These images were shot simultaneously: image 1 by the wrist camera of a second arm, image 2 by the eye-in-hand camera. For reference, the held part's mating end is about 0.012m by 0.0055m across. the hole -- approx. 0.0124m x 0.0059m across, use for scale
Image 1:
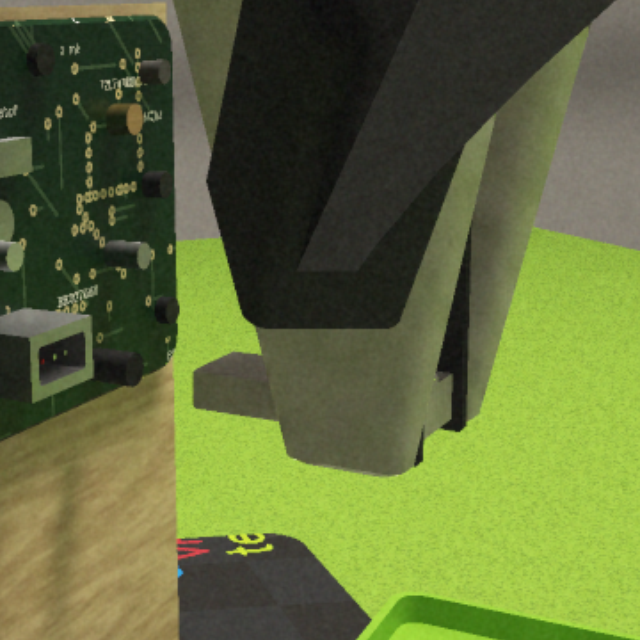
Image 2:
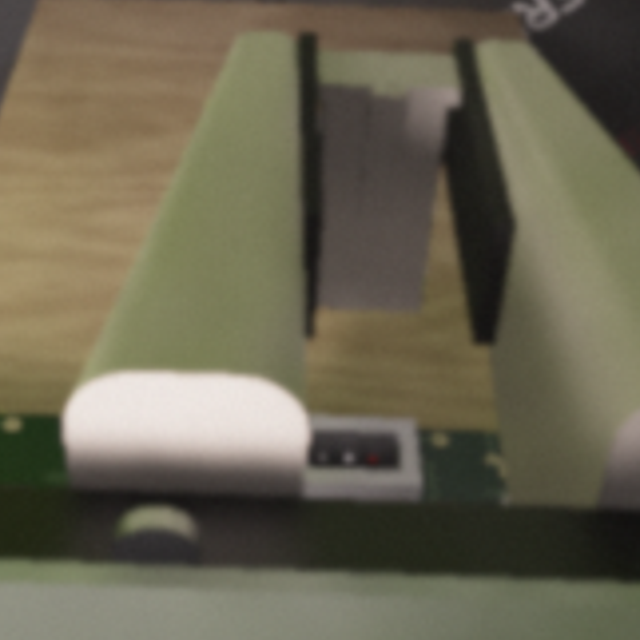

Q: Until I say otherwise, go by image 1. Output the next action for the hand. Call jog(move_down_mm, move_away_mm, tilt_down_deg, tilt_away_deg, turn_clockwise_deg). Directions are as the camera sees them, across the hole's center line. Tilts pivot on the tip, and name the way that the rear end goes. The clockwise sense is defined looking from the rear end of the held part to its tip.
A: jog(0.0, 0.0, 0, 0, 0)

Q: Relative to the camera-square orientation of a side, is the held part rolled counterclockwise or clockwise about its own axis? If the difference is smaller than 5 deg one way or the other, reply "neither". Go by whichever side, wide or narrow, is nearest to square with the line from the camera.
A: Counterclockwise
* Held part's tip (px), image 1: (213, 379)
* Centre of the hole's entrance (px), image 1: (62, 358)
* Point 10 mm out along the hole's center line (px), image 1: (120, 366)
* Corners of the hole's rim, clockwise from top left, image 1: (38, 348), (84, 330), (85, 367), (39, 386)
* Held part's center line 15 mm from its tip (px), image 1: (319, 393)
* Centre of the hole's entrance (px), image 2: (349, 449)
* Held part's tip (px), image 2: (364, 294)
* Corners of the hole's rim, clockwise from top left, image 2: (297, 428), (399, 431), (403, 471), (297, 467)
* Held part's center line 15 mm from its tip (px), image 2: (375, 185)
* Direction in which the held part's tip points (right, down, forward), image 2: [-0.03, 0.85, 0.53]
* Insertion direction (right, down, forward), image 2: [-0.03, 0.85, 0.53]
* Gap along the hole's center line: 24.8 mm
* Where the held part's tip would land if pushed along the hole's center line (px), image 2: (349, 449)
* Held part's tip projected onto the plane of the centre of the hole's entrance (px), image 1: (62, 358)
